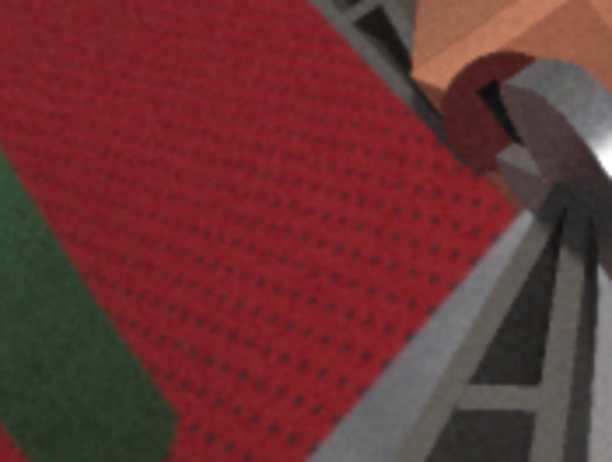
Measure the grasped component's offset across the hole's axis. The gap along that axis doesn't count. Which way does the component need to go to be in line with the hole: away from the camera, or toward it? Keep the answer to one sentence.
It needs to go away from the camera.
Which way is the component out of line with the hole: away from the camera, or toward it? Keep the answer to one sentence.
It is out of line toward the camera.
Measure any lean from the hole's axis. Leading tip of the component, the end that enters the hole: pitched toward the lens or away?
Away
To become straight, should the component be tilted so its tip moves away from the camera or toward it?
It should be tilted so its tip moves toward the camera.
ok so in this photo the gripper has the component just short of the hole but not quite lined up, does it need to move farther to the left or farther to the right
farther to the left
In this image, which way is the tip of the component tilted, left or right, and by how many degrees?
Left, 11 degrees
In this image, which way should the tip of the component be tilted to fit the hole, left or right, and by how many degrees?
Right, 11 degrees
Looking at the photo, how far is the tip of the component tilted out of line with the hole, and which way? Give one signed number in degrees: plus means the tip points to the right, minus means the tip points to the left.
-11°
